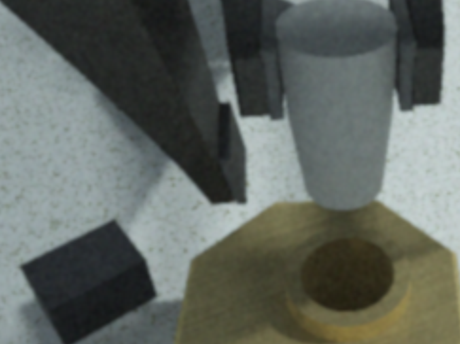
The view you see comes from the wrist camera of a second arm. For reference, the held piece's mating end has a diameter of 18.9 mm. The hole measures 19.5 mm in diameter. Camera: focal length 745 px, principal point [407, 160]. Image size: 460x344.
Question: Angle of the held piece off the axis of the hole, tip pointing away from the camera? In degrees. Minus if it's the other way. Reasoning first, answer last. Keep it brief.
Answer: Tip at [343, 182]
30 mm back along its center line: [337, 48]
If it were straight, that would be at [339, 54]
The difference has a component of 5.8 px further from the camera
At about 3.47 px/mm, that's 5.8 / 3.47 = 1.7 mm
Its back end leans asin(1.7 / 30) = 3° that way, so its tip points nearer to the camera
=> -3
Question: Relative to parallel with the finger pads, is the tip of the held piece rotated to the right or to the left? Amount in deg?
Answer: left, 1°
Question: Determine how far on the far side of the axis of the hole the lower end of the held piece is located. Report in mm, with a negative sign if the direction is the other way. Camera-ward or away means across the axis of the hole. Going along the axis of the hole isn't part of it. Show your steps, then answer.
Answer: Tip at [343, 182], hole at [347, 273]
Gap along the axis ≈ 21.3 mm
Pushed straight in, it lands at [346, 253]
Its miss has a component of 19.7 px further from the camera
Scale that way ≈ 3.73 px/mm
Offset = 19.7 / 3.73 = 5.3 mm
=> 5.3
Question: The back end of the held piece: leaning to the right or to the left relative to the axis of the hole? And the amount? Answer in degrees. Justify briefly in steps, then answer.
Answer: Tip at [343, 182]
30 mm back along its center line: [337, 48]
If it were straight, that would be at [339, 54]
The difference has a component of 1.8 px to the left
At about 6.03 px/mm, that's 1.8 / 6.03 = 0.3 mm
Its back end leans asin(0.3 / 30) = 1° that way, so its tip points to the right
=> left, 1°
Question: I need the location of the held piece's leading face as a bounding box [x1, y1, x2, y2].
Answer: [304, 157, 382, 209]
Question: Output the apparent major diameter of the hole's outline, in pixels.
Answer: 94 px
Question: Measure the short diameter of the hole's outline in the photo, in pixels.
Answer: 74 px
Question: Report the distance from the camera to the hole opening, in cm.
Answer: 15.7 cm
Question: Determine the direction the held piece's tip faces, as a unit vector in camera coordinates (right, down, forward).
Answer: [-0.02, 0.77, 0.64]
